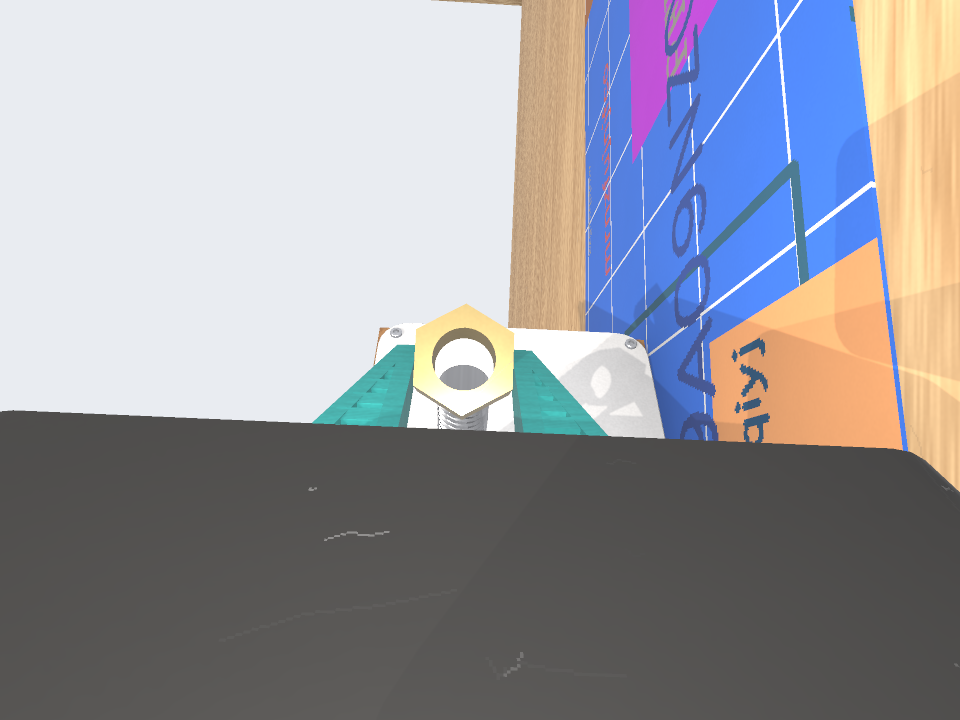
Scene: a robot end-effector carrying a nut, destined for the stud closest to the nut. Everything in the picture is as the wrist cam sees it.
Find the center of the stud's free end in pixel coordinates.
(464, 384)
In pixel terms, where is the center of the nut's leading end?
(464, 367)
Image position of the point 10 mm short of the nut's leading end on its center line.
(464, 359)
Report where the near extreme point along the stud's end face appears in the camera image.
(463, 405)
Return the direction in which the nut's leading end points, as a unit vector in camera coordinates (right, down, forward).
[-0.02, 0.17, 0.98]
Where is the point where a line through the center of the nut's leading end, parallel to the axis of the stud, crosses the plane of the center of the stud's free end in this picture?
(463, 384)
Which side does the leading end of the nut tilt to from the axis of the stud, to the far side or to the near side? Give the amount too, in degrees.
Far side, 30°
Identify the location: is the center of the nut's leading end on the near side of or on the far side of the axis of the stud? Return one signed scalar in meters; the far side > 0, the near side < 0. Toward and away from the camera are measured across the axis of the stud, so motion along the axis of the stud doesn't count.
0.0000
